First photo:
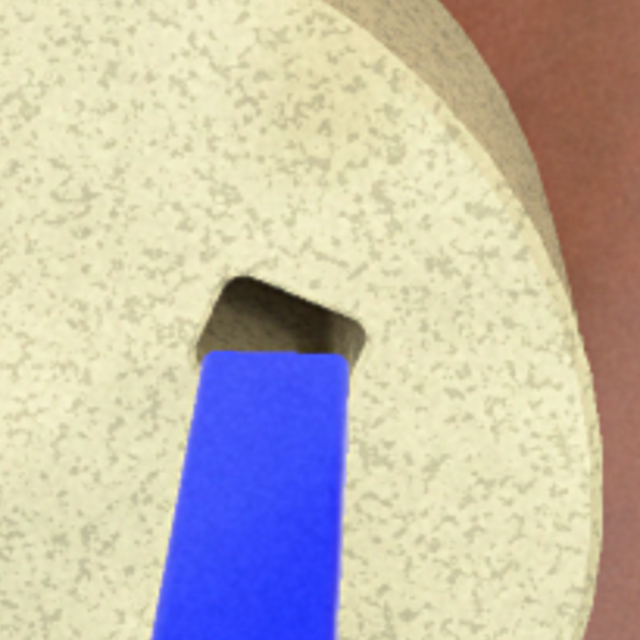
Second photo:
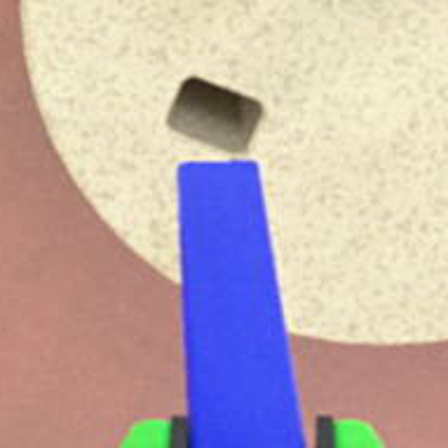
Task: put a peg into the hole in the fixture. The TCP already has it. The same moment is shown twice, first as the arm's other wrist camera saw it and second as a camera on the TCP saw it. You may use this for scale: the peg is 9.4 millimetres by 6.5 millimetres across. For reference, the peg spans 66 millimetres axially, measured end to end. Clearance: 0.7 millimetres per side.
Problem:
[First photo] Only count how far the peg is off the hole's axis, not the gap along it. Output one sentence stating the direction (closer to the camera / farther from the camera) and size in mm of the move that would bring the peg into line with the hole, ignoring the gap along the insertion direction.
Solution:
Move it 2.5 mm farther from the camera.
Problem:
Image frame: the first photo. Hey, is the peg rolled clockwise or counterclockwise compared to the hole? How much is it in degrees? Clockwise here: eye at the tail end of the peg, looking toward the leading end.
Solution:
24° counterclockwise
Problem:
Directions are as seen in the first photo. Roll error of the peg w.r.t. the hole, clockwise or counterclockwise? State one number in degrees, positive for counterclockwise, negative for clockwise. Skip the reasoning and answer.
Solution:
24
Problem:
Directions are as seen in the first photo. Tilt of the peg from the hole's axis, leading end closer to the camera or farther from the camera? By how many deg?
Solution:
1° farther
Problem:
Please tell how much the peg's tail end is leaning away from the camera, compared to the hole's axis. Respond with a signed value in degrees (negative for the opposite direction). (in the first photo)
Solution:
-1
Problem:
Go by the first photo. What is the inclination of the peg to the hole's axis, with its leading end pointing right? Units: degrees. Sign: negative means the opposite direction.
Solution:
2
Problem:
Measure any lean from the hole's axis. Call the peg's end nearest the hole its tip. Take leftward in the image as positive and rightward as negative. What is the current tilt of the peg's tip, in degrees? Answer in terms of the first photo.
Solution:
-2°
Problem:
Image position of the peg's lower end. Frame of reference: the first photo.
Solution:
(275, 397)
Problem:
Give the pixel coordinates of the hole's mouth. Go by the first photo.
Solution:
(280, 348)
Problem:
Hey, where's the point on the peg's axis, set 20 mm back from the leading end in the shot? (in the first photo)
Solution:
(259, 533)
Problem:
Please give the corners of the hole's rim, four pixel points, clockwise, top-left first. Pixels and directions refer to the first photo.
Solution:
(231, 270), (374, 330), (328, 424), (186, 366)
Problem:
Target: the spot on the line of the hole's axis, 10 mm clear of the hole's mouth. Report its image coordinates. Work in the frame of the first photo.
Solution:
(278, 407)
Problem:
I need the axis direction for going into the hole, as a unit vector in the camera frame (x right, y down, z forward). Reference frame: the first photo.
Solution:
[0.03, -0.30, 0.95]
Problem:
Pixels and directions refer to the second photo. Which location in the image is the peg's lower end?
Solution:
(218, 185)
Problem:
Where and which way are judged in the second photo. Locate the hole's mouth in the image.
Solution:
(214, 117)
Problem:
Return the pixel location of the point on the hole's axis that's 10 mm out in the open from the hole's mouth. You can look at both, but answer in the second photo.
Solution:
(215, 150)
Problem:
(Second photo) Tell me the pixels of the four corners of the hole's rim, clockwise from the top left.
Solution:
(186, 73), (268, 105), (242, 159), (161, 128)
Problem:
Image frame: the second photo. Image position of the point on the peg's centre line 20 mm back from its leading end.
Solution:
(227, 270)
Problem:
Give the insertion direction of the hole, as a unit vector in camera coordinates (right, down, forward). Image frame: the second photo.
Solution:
[-0.03, -0.33, 0.94]
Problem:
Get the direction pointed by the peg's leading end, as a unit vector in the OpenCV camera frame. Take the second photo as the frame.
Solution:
[-0.07, -0.34, 0.94]
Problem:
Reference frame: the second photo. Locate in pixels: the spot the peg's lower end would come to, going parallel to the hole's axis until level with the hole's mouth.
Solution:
(216, 136)
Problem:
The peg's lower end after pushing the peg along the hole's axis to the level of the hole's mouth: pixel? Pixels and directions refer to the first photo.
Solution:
(277, 314)
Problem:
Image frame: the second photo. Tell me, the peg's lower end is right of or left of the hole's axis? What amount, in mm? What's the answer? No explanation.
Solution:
0.2 mm right
